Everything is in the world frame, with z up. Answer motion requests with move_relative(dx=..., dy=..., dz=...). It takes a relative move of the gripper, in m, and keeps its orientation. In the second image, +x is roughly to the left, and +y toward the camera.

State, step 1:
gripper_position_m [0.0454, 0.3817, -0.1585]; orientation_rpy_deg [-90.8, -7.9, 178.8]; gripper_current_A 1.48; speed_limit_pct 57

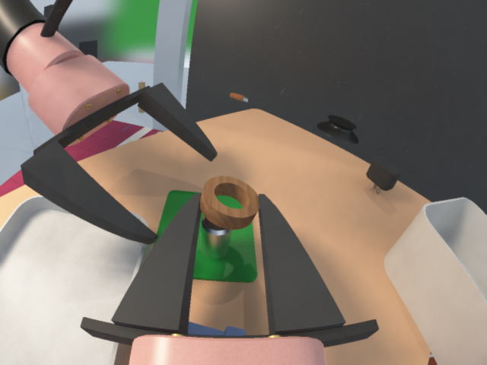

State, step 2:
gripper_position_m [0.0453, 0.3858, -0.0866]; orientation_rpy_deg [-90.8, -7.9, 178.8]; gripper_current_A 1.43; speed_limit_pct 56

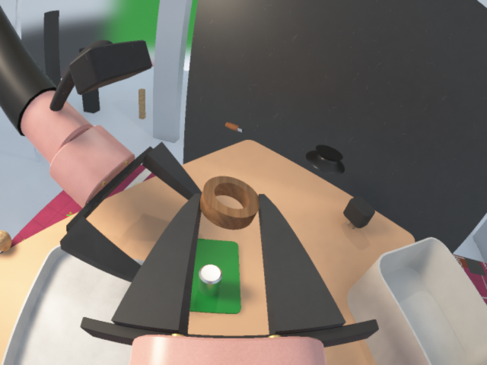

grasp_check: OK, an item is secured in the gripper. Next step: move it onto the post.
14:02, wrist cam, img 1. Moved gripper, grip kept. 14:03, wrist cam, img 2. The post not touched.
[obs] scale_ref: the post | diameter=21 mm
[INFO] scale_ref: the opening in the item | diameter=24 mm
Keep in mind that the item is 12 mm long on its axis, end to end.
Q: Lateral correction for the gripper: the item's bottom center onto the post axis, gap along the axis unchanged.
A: move_relative(dx=0.0059, dy=0.0056, dz=0.0000)

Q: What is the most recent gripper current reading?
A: 1.43 A
